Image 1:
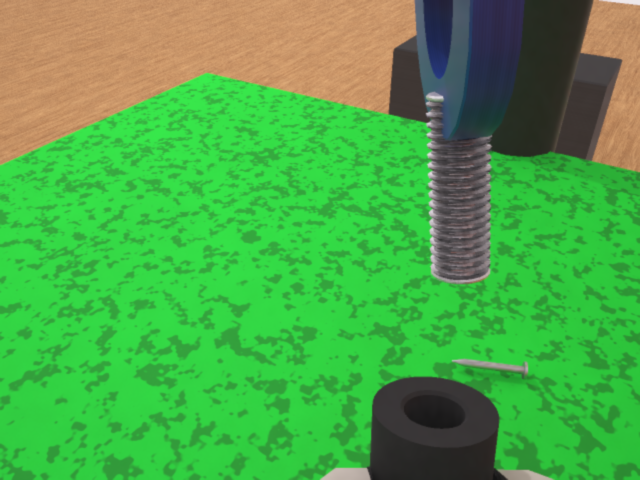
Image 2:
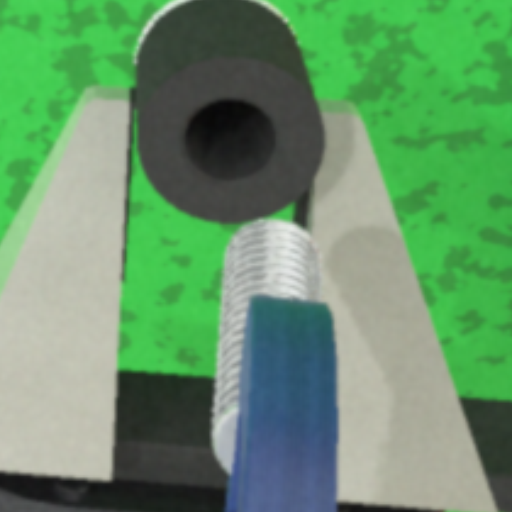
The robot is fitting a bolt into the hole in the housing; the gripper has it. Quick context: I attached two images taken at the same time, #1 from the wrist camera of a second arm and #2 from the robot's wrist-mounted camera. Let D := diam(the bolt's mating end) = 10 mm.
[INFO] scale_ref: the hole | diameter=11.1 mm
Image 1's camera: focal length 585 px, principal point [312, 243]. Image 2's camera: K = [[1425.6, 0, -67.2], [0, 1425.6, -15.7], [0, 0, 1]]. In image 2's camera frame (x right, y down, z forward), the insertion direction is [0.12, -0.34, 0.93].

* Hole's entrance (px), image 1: [434, 408]
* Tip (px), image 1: [460, 273]
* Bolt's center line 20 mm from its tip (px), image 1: [459, 156]
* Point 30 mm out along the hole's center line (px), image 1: [446, 252]
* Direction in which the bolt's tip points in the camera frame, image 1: [0.10, 0.93, 0.35]
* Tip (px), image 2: [272, 256]
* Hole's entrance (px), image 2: [230, 142]
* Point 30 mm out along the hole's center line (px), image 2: [251, 271]
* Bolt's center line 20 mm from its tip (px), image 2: [270, 376]
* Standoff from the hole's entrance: 0.026 m
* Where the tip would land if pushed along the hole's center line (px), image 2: [250, 145]
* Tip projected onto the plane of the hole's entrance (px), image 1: [448, 409]
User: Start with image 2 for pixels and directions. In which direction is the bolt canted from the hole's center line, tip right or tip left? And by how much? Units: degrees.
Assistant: 6 degrees right
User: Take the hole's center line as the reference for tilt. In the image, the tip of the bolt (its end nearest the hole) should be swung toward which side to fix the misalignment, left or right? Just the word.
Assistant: left
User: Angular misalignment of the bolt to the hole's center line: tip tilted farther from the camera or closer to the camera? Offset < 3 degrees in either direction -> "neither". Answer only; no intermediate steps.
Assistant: neither
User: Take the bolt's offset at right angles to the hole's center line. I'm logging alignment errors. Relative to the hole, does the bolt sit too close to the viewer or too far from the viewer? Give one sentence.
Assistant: It sits too far from the viewer.
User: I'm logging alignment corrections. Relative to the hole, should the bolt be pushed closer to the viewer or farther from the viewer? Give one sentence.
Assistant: It should be pushed closer to the viewer.
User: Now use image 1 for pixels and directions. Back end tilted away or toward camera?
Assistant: toward
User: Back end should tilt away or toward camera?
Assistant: away
